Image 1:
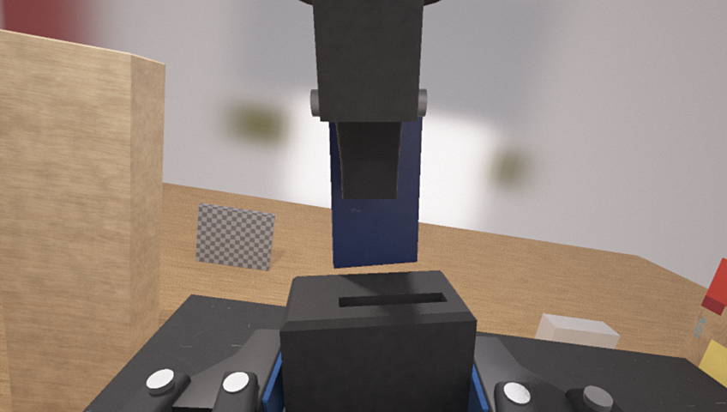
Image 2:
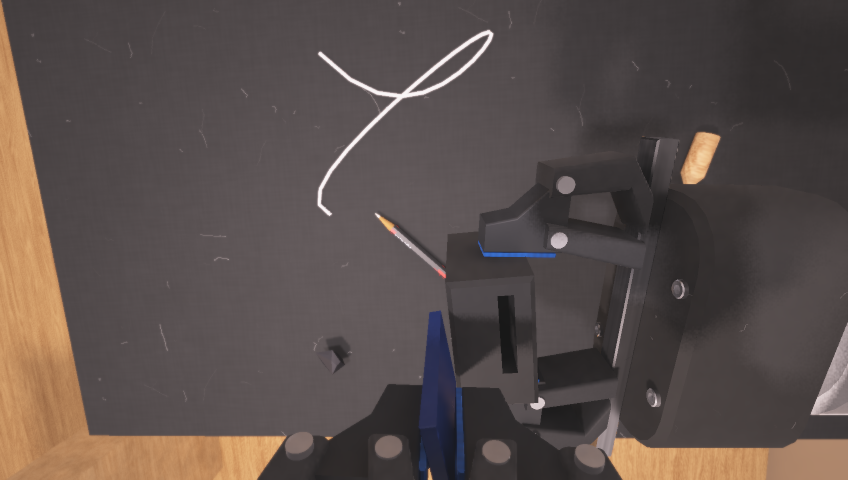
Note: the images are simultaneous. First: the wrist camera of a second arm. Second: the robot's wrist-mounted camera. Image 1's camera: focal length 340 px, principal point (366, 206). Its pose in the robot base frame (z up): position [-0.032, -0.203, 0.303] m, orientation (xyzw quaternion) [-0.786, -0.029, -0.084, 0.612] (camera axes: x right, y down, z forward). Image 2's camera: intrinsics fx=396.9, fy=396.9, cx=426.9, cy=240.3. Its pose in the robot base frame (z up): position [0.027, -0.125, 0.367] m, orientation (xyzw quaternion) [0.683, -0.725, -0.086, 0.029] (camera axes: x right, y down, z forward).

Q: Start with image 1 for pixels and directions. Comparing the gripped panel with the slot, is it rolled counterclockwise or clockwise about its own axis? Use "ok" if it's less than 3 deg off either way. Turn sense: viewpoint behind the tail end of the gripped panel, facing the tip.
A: counterclockwise

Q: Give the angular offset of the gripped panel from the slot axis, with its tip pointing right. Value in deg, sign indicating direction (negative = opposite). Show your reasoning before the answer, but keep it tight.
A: Tip at (375, 263)
10 mm back along its center line: (375, 228)
If it were straight, that would be at (375, 227)
The difference has a component of 0.1 px left
At about 3.84 px/mm, that's 0.1 / 3.84 = 0.0 mm
Its tail end leans asin(0.0 / 10) = 0° that way
Answer: 0

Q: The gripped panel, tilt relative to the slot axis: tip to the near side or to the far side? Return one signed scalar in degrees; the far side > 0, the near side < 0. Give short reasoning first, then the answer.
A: If it were straight, the gripped panel would be seen about 66° from end-on
It's seen about 65° from end-on
Its tail end leans 66 - 65 = 1° to the near side, so its tip points to the far side
Answer: 1

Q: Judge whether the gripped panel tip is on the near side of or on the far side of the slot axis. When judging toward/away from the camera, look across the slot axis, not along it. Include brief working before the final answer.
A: Image 1: tip at (375, 263), slot at (392, 299)
Image 2: tip at (443, 347), slot at (508, 335)
Let g be the gap along the axis, d the offset away from image 1's camera, and s the offset to the right in image 1
s ≈ -4.3 mm
In image 1 it looks 9.1 mm out along the axis: 0.87 g + 0.49 d + 0.02 s = 9.1
In image 2 it looks -17.4 mm across the axis (right is positive): -0.96 d + 0.29 s = -17.4
Solving: g = 1.1 mm, d = 16.8 mm
Answer: far side

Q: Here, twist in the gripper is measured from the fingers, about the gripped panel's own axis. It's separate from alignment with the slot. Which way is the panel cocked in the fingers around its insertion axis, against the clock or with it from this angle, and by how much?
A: Against the clock, 11°

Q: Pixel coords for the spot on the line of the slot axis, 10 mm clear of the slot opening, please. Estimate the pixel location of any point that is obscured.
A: (393, 257)

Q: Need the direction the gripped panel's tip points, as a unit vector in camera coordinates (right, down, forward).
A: [0.00, 0.97, 0.26]

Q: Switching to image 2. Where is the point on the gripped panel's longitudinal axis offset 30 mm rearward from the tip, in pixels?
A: (440, 437)

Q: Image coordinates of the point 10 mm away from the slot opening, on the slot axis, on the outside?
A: (513, 358)

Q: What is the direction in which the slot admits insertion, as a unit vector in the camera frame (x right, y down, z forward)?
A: [0.06, -0.33, 0.94]

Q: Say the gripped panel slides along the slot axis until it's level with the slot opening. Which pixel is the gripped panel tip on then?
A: (443, 345)

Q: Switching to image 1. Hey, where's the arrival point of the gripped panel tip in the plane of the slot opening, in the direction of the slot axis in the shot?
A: (375, 266)

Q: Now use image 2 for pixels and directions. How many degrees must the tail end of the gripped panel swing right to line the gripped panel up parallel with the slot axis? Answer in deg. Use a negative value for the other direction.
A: -1
